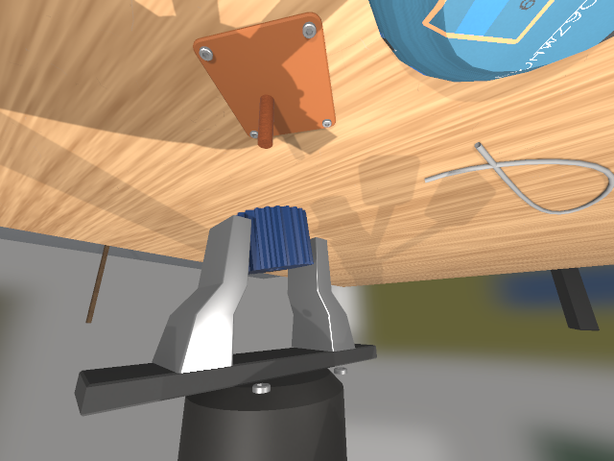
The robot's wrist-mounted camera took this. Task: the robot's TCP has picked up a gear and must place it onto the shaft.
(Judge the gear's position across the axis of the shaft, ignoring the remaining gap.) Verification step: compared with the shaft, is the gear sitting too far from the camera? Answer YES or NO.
NO
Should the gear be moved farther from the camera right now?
Yes
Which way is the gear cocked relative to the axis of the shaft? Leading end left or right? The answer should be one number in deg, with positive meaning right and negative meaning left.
-9
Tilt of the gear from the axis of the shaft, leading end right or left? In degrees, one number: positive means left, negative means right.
9
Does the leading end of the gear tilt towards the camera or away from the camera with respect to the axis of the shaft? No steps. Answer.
towards
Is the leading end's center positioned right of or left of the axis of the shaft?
right
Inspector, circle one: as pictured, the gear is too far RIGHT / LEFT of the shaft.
Right
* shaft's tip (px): (265, 144)
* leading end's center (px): (268, 217)
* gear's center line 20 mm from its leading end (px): (273, 261)
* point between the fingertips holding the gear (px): (272, 234)
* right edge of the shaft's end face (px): (272, 144)
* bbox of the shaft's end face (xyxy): [257, 139, 272, 148]
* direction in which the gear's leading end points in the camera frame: [-0.14, -0.97, 0.18]
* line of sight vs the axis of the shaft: 53 degrees
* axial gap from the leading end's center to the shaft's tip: 41.5 mm
